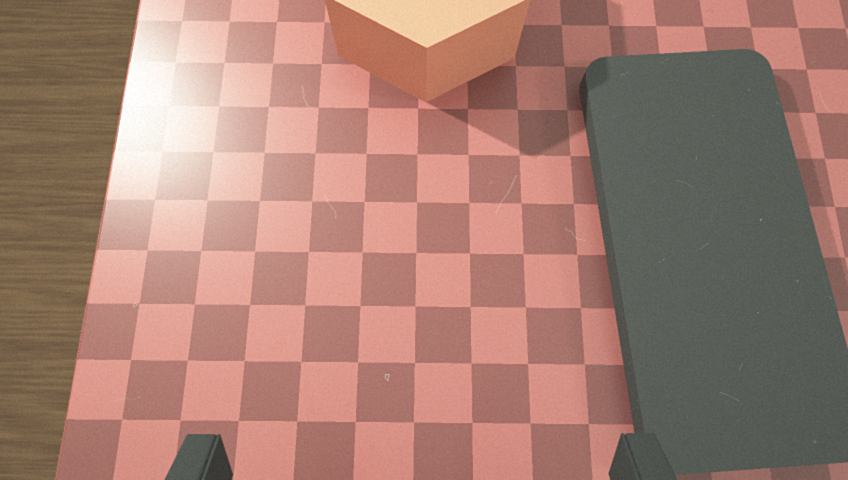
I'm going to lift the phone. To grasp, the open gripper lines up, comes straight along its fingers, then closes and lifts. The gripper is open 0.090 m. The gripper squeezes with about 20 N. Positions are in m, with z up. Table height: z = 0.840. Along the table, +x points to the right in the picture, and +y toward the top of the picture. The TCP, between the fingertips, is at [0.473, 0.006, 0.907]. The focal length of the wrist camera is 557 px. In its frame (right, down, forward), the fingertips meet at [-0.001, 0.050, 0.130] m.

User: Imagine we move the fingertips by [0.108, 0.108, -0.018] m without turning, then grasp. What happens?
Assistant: The fingers miss it, and close on air.

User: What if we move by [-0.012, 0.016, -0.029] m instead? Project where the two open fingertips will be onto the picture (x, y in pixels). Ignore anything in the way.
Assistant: [225, 386] and [535, 386]
